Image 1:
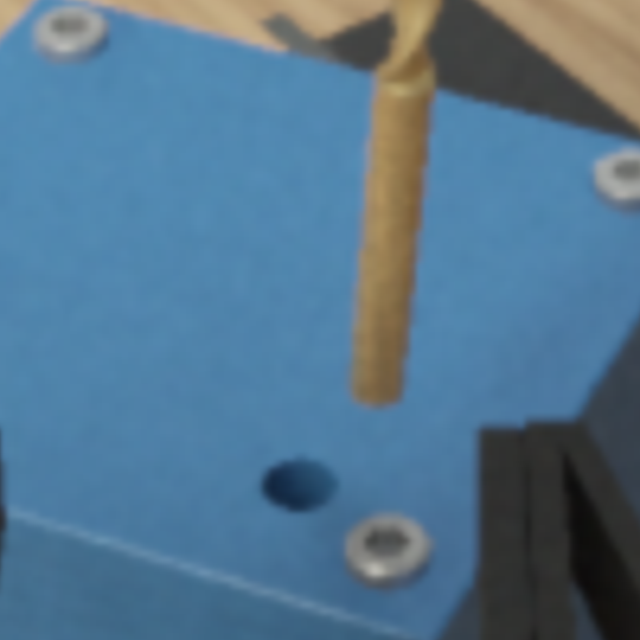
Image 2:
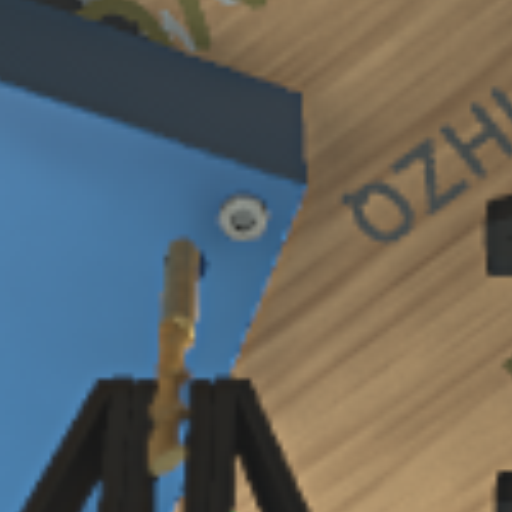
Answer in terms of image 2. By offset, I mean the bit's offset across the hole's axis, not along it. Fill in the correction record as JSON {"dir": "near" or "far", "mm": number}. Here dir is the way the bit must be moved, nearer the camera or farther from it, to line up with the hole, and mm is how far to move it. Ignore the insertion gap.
{"dir": "far", "mm": 5.0}

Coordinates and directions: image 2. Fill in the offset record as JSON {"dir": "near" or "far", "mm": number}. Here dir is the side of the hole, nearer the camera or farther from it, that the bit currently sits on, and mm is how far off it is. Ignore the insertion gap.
{"dir": "near", "mm": 5.0}

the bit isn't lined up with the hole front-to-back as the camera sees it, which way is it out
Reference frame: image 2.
forward, toward the camera

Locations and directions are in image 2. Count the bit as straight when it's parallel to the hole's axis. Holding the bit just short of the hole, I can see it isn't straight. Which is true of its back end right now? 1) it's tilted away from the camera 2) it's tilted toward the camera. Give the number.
2

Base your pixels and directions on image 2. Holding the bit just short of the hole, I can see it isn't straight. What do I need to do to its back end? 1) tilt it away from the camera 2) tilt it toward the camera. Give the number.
1
